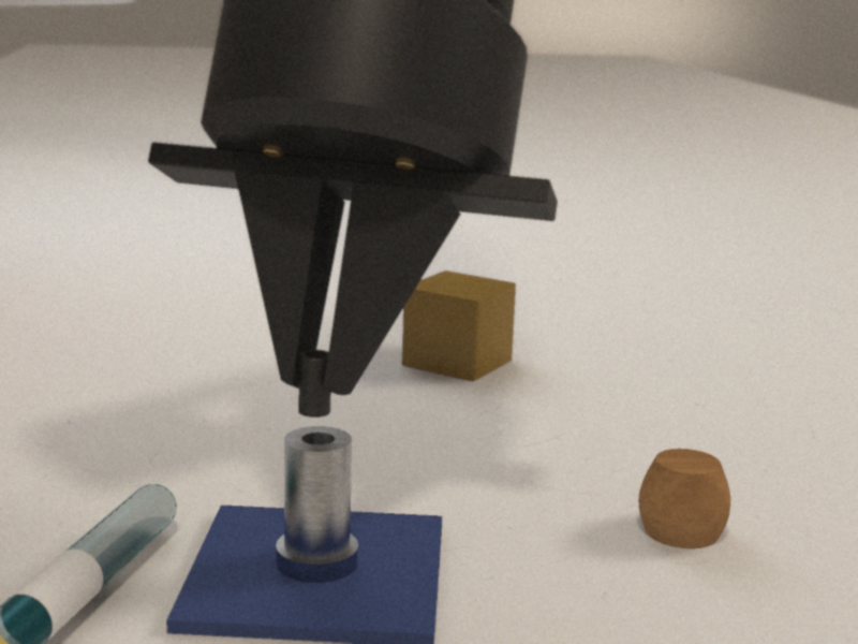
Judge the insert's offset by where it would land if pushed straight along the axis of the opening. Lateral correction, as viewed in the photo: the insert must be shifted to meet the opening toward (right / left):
Right

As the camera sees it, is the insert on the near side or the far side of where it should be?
the far side

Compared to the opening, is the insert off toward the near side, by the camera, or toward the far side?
Toward the far side, 2.5 mm.

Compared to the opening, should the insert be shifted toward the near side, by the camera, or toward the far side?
Toward the near side, 2.5 mm.
